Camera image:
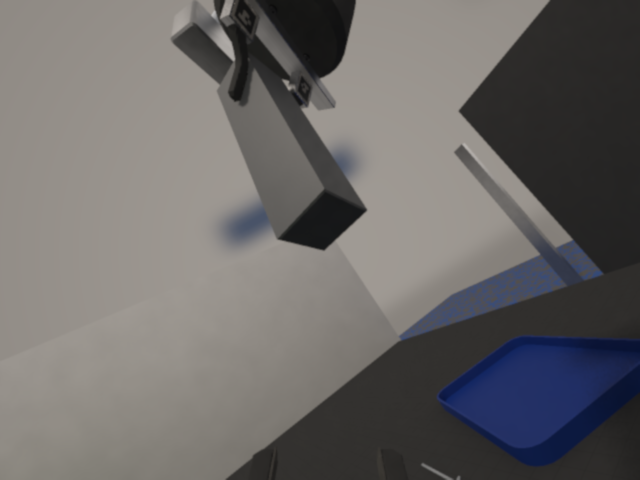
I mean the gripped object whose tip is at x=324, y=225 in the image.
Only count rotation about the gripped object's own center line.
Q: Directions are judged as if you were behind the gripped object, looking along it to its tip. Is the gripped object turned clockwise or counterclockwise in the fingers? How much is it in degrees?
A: 10.1° clockwise
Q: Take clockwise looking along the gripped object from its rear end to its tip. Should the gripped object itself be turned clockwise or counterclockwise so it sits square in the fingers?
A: counterclockwise
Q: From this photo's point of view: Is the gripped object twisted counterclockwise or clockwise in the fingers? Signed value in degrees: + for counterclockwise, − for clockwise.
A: 10.1
